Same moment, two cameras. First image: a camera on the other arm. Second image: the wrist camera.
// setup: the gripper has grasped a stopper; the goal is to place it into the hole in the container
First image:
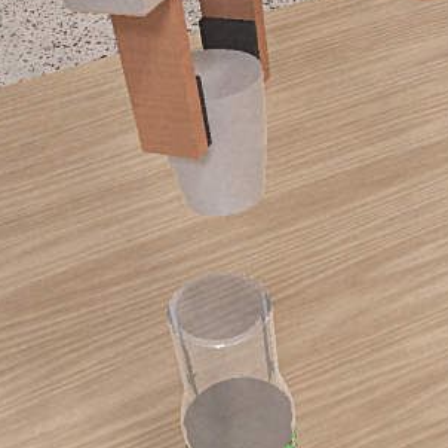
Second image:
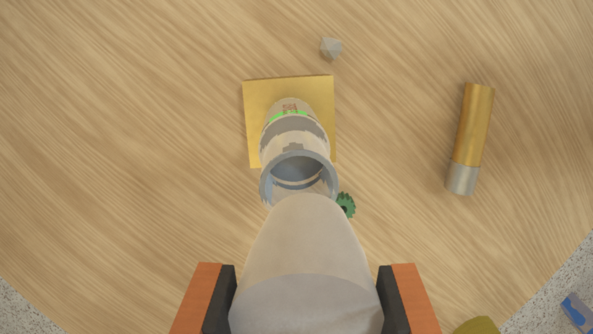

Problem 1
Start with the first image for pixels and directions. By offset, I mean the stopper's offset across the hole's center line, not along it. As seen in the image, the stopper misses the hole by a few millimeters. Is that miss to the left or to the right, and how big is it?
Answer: To the right, 6.4 mm

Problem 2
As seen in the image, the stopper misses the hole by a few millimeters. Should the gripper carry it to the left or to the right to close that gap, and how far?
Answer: To the left, 6.4 mm

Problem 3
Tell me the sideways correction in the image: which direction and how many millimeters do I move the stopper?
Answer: Left, 6.4 mm

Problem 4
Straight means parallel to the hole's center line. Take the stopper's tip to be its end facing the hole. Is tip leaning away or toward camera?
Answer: toward

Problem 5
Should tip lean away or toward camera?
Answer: away

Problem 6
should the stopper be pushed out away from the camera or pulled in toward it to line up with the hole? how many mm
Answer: pushed out away from the camera, 3.5 mm
